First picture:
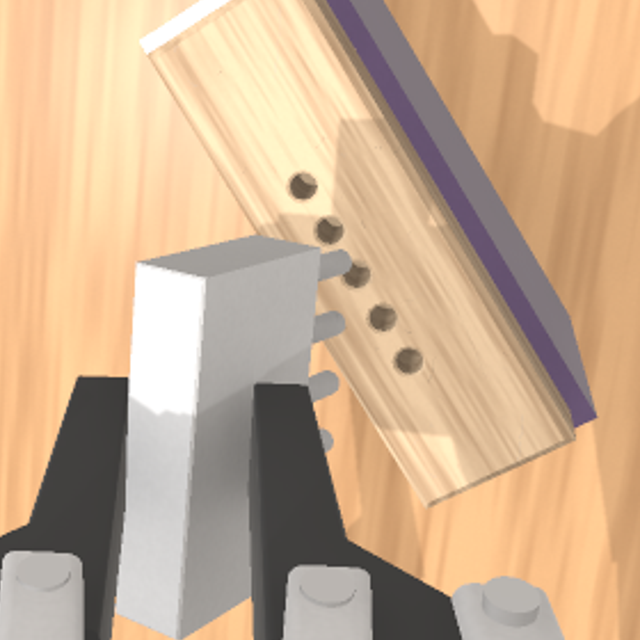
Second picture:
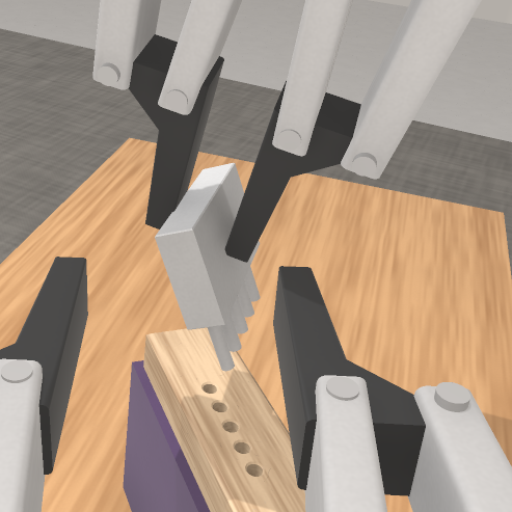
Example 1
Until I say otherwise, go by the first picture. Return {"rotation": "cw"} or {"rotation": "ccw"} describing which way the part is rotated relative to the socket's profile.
{"rotation": "cw"}
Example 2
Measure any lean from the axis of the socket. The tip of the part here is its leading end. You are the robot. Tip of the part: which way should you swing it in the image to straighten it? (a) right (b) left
b
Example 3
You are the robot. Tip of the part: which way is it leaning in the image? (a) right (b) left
a
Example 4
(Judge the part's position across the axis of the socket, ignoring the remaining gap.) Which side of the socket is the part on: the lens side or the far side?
the far side
